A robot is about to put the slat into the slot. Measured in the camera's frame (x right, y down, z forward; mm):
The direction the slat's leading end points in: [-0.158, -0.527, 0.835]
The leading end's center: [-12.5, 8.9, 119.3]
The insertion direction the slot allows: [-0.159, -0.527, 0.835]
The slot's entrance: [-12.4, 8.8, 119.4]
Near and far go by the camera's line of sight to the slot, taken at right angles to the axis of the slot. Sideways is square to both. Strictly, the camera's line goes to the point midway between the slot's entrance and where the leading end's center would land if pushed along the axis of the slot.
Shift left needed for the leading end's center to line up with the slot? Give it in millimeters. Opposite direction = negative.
0

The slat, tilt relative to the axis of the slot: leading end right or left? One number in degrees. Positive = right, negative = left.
0

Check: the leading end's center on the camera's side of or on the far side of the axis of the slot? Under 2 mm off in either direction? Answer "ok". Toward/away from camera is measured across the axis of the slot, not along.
ok
